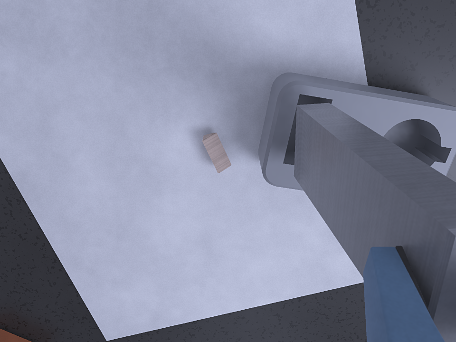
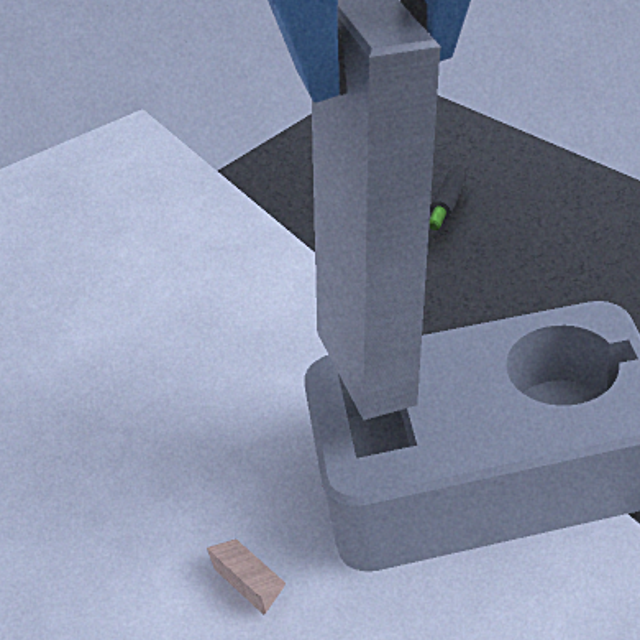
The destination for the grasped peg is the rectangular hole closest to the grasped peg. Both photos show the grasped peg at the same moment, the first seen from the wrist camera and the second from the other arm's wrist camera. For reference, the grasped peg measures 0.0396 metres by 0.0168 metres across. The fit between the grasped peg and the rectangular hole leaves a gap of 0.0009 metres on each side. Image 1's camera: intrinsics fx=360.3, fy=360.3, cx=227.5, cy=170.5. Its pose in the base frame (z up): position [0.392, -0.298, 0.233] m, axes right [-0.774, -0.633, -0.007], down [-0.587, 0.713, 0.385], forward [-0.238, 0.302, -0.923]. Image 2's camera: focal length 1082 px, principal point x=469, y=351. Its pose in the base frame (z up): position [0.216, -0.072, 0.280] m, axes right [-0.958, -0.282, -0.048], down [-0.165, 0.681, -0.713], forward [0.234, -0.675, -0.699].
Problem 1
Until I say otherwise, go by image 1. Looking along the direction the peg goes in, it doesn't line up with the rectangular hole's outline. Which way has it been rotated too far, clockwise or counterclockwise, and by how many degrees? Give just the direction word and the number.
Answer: counterclockwise 12
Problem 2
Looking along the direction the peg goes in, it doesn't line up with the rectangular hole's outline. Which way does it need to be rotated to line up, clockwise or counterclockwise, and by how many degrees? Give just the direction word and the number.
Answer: clockwise 12
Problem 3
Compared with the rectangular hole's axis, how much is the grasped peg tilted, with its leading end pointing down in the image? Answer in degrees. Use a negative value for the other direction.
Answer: -1
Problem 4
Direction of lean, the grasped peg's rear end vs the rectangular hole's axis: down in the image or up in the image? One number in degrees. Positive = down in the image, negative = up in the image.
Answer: +1
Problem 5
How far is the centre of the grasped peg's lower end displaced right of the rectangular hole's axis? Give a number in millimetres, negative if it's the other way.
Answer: -1.2
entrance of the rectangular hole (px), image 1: x=306, y=132
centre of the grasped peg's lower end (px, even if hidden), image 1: x=310, y=140
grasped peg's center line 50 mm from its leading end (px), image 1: x=350, y=180
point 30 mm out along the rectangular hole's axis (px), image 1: x=318, y=150
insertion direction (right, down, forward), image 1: [0.01, -0.38, 0.92]
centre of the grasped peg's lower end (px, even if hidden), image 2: x=365, y=370
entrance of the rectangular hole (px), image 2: x=374, y=402
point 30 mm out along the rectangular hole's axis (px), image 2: x=363, y=332
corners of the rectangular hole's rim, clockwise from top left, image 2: x=335, y=363, x=392, y=352, x=417, y=445, x=356, y=458
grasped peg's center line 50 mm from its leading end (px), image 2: x=368, y=237
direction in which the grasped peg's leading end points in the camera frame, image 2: [-0.08, 0.73, 0.68]
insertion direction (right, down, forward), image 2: [0.05, 0.71, 0.70]
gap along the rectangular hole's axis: 14.5 mm
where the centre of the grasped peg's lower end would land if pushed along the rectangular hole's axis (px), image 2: x=371, y=403
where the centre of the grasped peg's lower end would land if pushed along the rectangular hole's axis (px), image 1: x=304, y=132
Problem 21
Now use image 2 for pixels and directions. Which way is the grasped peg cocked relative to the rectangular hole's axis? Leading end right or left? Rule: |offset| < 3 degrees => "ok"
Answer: left
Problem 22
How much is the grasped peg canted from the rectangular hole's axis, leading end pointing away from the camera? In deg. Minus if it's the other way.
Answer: 0
